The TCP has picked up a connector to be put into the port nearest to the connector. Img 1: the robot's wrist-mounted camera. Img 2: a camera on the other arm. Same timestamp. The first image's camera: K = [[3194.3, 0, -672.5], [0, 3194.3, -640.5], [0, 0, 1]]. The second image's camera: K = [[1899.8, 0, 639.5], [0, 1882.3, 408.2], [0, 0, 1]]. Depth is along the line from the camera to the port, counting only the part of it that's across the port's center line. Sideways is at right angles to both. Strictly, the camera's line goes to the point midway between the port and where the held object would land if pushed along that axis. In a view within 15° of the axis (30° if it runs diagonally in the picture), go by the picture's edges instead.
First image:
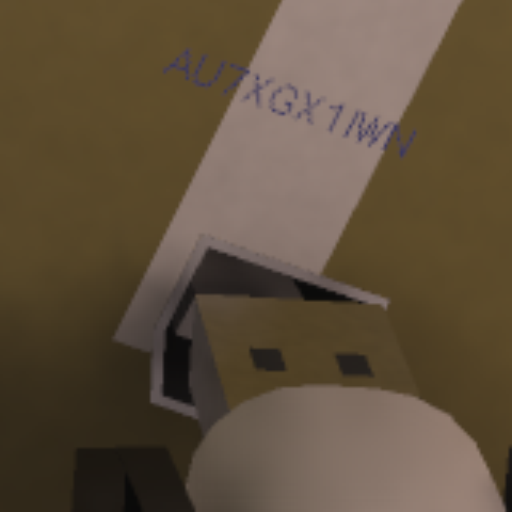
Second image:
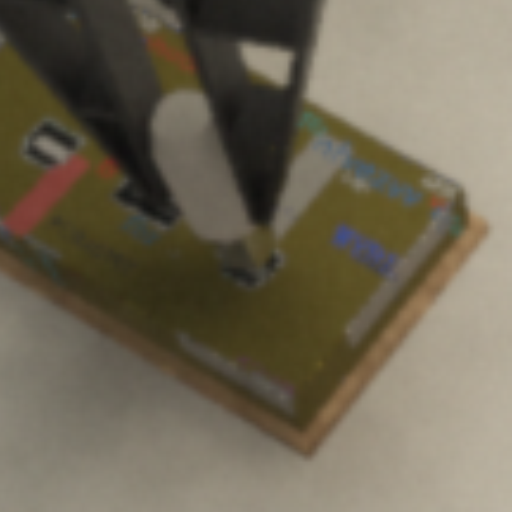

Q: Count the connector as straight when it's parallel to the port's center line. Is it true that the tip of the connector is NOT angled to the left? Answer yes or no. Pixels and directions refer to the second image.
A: yes

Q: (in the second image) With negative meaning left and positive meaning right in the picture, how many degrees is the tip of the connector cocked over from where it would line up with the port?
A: 4°

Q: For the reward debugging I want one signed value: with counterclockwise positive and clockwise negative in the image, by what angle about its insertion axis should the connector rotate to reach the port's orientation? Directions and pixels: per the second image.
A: -21°

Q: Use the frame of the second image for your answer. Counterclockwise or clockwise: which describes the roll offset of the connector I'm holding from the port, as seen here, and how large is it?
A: Counterclockwise, 21°.

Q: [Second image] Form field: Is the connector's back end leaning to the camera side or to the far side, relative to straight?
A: The back end leans 6° to the far side.
